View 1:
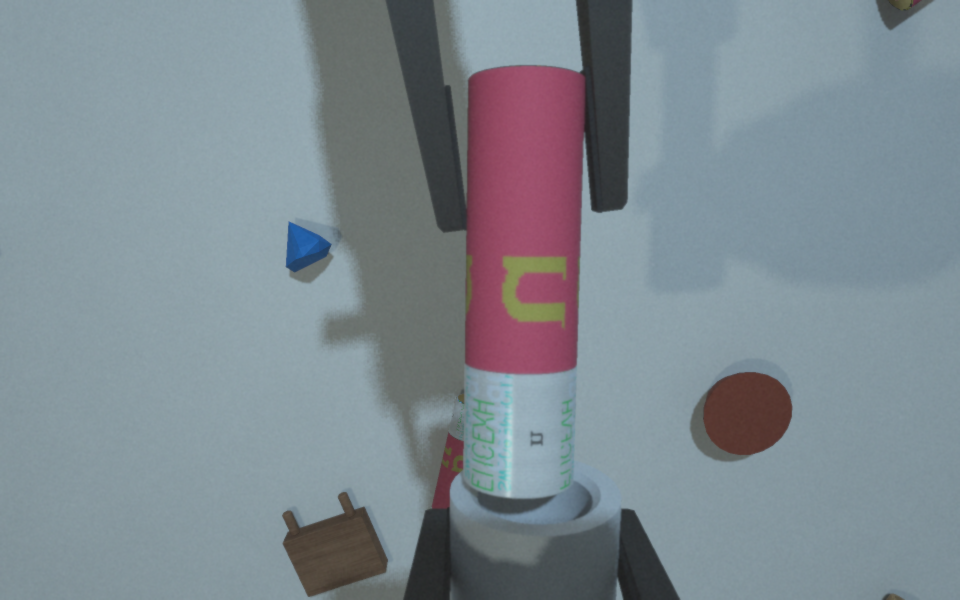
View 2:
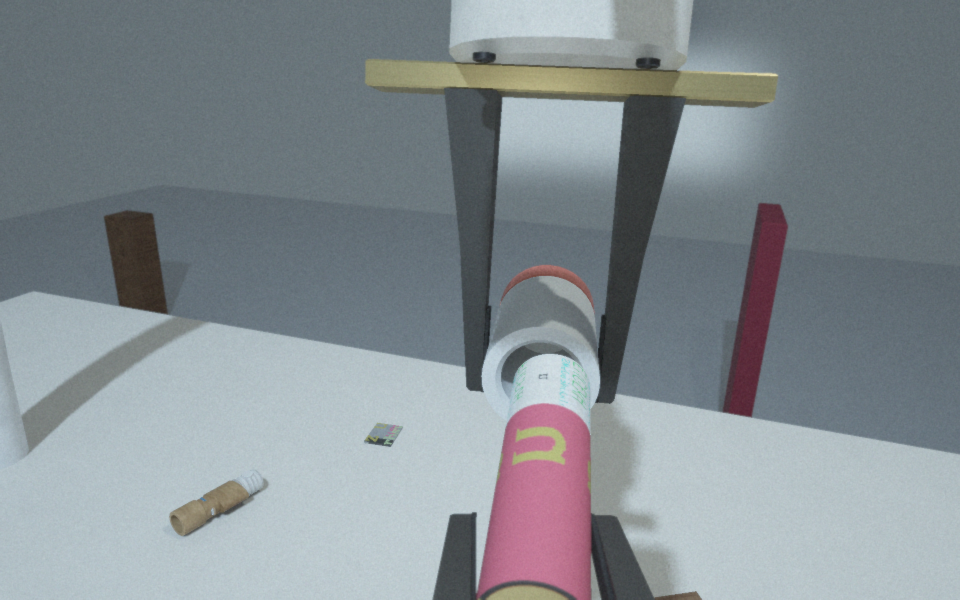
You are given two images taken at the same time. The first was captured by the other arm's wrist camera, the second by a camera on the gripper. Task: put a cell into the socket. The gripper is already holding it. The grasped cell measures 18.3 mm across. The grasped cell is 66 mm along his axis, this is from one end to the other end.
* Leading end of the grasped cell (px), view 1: (518, 479)
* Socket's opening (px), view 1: (534, 490)
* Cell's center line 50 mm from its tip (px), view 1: (524, 175)
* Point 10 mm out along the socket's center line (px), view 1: (536, 434)
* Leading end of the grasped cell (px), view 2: (551, 385)
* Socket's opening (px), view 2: (540, 381)
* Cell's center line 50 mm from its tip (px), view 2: (537, 548)
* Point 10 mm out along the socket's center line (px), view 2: (538, 401)
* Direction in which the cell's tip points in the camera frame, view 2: [0.15, -0.47, 0.87]
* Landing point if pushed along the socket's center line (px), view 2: (551, 381)
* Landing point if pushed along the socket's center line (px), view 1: (517, 490)
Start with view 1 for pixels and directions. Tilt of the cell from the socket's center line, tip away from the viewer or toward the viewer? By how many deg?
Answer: Toward, 6.5 degrees
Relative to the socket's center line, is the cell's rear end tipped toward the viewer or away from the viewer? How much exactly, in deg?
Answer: Away, 6.5 degrees
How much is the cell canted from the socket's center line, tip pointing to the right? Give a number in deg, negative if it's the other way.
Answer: -0.2
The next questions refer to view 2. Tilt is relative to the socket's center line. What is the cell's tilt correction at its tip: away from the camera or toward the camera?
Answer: The tip needs 6.4° away from the camera.
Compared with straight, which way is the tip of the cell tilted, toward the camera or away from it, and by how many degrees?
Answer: Toward the camera, 6.4°
